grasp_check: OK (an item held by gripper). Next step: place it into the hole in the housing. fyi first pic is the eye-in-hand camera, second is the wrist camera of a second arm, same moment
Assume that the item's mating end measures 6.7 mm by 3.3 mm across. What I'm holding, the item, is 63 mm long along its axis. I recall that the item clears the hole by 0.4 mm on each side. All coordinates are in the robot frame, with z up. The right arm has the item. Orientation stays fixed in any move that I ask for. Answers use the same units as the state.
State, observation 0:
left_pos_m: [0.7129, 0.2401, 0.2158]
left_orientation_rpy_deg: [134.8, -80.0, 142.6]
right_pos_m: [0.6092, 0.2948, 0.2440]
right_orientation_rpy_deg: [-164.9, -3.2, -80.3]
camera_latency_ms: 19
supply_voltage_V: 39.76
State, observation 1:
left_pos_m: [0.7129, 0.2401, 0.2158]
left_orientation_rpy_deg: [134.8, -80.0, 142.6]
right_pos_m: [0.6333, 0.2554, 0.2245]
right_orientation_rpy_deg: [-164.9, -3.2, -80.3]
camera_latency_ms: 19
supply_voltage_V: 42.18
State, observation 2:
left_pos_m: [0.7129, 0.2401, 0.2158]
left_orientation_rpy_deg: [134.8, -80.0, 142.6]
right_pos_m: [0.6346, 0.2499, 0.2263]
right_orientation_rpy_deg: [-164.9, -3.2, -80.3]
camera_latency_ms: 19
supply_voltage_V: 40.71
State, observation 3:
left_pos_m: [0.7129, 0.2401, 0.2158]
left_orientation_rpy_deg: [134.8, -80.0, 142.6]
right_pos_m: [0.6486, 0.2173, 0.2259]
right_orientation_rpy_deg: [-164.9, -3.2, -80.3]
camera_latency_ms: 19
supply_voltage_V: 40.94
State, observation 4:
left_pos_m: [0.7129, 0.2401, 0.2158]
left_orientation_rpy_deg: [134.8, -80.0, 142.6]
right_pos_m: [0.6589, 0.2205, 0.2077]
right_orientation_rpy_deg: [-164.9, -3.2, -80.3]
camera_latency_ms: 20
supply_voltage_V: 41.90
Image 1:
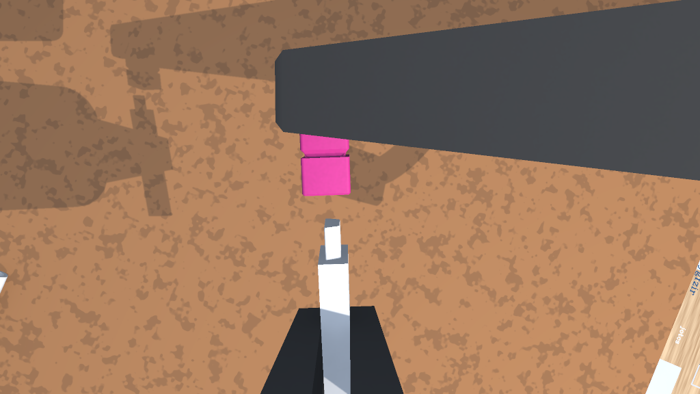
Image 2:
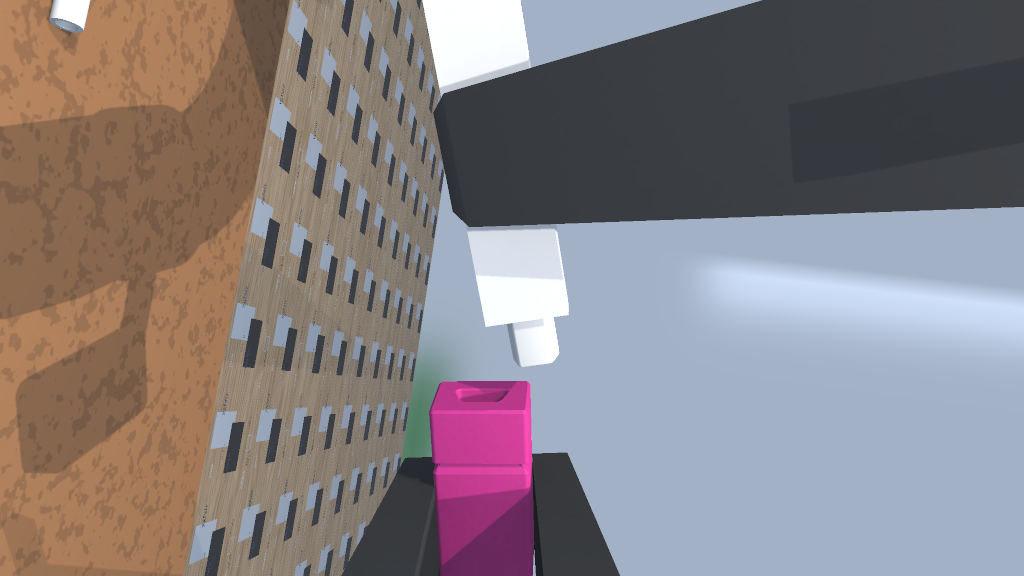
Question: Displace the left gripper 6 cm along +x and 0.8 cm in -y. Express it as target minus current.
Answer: [0.0600, -0.0080, 0.0000]

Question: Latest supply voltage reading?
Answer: 41.90 V
